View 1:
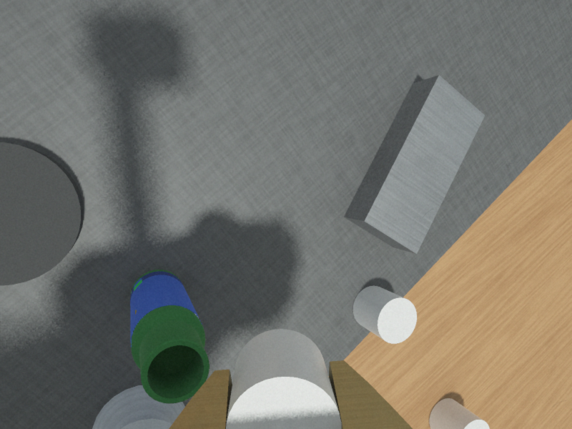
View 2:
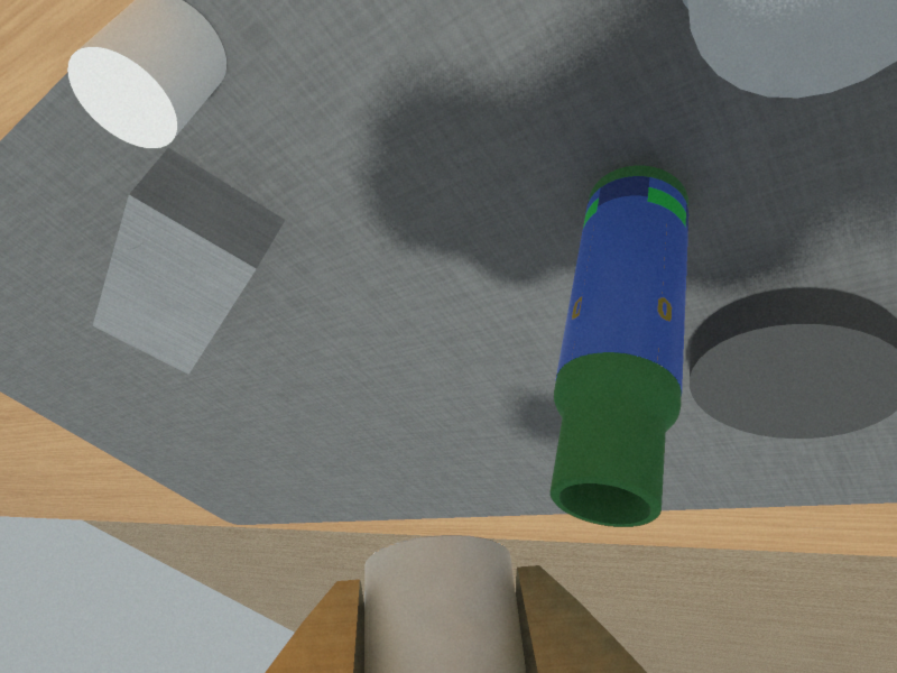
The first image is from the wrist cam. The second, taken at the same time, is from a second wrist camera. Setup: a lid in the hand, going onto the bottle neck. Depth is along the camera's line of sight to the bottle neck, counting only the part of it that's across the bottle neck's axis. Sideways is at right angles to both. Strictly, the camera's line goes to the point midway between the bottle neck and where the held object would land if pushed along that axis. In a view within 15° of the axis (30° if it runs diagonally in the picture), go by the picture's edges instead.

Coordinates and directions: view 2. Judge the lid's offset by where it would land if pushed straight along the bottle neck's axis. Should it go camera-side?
Yes.
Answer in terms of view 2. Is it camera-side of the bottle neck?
No.
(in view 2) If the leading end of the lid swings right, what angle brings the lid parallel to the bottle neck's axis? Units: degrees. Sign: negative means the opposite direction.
18
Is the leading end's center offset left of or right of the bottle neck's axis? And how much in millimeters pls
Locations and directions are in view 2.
25.0 mm left
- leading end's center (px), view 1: [280, 371]
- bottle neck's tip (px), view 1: [176, 372]
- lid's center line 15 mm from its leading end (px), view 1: [282, 405]
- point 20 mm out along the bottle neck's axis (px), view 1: [185, 411]
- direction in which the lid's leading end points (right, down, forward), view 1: [-0.05, -0.12, 0.99]
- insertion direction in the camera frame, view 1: [-0.36, -0.09, 0.93]
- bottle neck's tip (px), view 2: [604, 504]
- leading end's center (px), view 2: [438, 560]
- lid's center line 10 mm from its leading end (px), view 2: [442, 626]
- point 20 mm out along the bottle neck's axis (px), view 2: [590, 627]
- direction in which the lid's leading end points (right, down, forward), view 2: [-0.07, -0.79, 0.61]
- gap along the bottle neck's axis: 15.6 mm
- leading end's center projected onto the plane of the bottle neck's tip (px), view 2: [460, 474]
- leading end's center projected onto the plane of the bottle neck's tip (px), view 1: [262, 348]
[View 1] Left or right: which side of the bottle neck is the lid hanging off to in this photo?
right
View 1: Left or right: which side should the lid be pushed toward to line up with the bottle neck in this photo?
left
